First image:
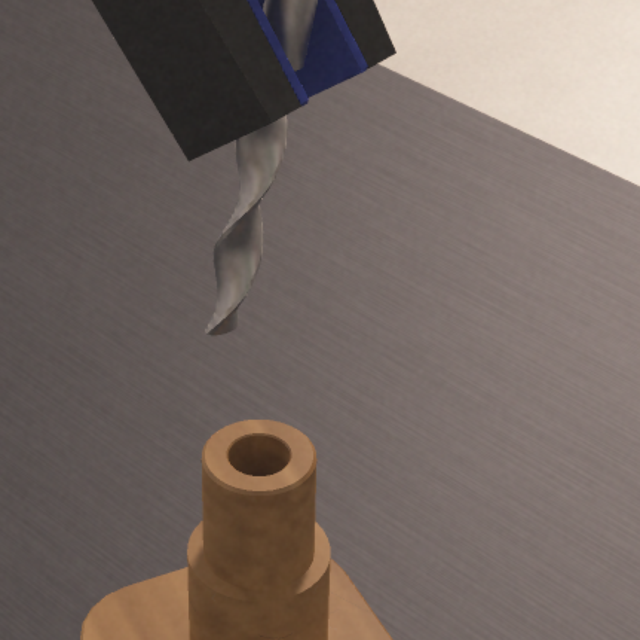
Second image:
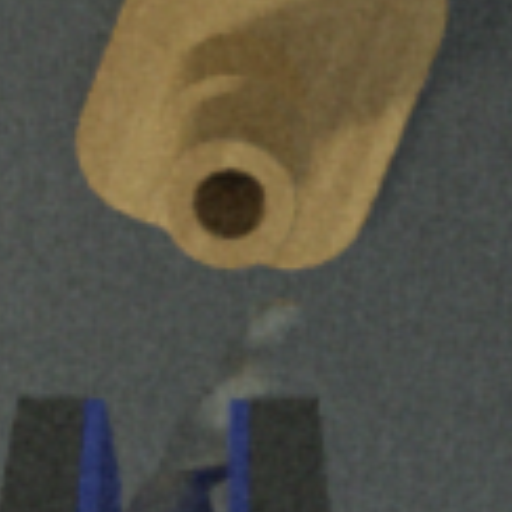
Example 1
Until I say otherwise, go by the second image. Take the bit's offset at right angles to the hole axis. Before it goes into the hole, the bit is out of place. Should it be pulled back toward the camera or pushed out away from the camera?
Pulled back
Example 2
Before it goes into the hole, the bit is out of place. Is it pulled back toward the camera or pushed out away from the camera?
Pushed out
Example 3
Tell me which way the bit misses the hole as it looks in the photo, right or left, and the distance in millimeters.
Right, 4 millimeters
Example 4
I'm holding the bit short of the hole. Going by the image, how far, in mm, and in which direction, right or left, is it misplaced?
4 mm, right
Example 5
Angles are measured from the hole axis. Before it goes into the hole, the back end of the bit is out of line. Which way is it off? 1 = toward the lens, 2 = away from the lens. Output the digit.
1
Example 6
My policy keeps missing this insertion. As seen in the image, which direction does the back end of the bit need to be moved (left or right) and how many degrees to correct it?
Right, 12.7 degrees
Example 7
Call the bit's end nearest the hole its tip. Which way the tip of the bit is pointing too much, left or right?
It points too much to the right.
